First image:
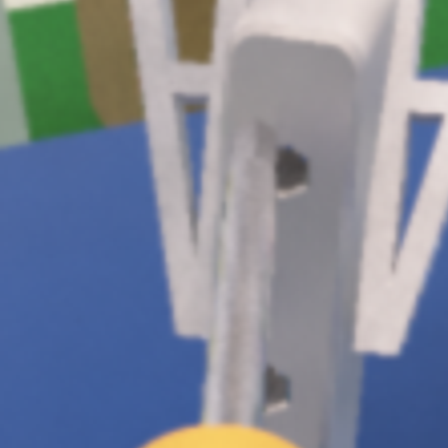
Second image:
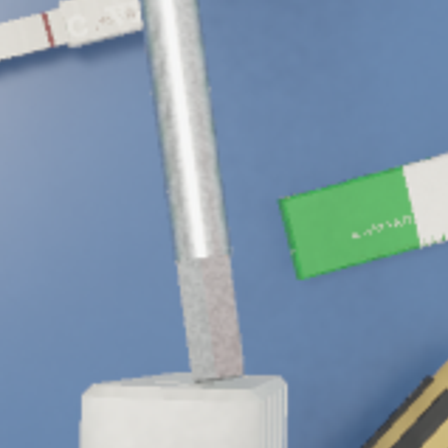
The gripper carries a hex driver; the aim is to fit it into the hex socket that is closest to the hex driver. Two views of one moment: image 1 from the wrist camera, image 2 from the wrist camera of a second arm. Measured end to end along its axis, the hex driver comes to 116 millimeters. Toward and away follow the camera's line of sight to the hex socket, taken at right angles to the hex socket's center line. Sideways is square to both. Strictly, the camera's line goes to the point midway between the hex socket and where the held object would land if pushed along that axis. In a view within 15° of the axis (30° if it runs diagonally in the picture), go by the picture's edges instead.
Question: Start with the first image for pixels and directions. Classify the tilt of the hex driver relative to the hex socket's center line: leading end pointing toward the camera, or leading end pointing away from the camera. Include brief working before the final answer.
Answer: If it were straight, the hex driver would be seen about 25° from end-on
It's seen about 22° from end-on
Its rear end leans 25 - 22 = 3° toward the camera, so its leading end points away from the camera
Final answer: away

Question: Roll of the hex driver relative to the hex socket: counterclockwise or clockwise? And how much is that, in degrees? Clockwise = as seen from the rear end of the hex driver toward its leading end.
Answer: clockwise, 1°

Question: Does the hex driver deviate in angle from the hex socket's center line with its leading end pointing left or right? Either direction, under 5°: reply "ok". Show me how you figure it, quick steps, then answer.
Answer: Leading end at (255, 140)
50 mm back along its center line: (235, 377)
If it were straight, that would be at (137, 372)
The difference has a component of 90.1 px right
At about 12.15 px/mm, that's 90.1 / 12.15 = 7.4 mm
Its rear end leans asin(7.4 / 50) = 9° that way, so its leading end points left
Final answer: left

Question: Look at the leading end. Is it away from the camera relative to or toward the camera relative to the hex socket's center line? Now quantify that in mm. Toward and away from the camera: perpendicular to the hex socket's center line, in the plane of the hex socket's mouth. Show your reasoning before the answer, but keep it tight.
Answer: The first image: leading end at (255, 140), hex socket at (283, 171)
The second image: leading end at (219, 380), hex socket at (186, 383)
Let g be the gap along the axis, d the offset away from the first image's camera, and s the offset to the right in the first image
s ≈ -3.9 mm
In the first image it looks -1.5 mm out along the axis: 0.43 g + 0.9 d + 0.02 s = -1.5
In the second image it looks 0.4 mm out along the axis: 1.0 g + 0.02 d + 0.01 s = 0.4
Solving: g = 0.5 mm, d = -1.8 mm
Final answer: toward, 1.8 mm

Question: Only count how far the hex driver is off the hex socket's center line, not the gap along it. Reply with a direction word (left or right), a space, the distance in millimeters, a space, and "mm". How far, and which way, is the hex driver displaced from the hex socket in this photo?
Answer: left 3.9 mm

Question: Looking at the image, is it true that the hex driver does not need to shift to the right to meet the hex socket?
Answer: No

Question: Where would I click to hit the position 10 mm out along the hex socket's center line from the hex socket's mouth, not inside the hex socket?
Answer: (264, 212)

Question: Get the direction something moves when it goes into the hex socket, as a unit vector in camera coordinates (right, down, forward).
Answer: [0.20, -0.58, 0.79]

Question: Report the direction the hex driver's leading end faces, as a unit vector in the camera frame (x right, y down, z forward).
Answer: [0.04, -0.59, 0.81]

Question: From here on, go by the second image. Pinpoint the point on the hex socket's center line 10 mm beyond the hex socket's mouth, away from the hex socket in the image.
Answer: (189, 264)

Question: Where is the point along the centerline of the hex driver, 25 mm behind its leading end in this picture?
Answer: (178, 73)

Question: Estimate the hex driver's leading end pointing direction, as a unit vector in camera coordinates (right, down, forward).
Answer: [0.13, 0.99, 0.10]

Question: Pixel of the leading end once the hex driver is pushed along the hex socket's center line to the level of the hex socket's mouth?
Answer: (219, 385)

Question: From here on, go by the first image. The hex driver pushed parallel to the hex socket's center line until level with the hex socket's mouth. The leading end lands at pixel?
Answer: (256, 138)

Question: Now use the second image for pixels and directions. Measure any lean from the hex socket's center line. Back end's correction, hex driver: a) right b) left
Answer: a
